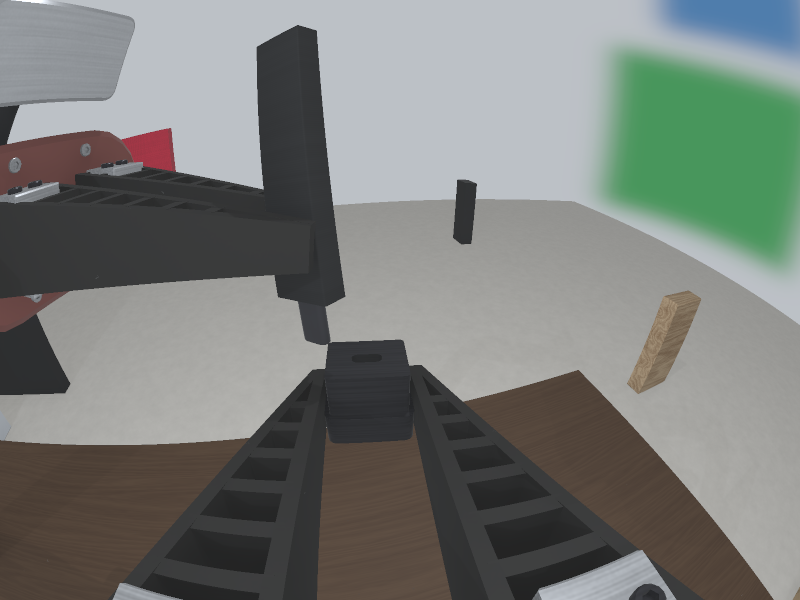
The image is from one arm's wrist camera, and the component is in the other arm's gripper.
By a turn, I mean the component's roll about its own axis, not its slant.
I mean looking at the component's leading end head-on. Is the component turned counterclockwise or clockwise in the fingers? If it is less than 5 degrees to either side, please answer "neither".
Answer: counterclockwise

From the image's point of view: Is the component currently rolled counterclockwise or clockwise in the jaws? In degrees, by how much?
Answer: clockwise, 29 degrees

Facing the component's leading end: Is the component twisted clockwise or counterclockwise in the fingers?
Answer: counterclockwise

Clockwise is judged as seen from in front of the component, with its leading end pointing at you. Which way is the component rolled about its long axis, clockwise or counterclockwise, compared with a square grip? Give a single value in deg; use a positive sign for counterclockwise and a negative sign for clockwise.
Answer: +29
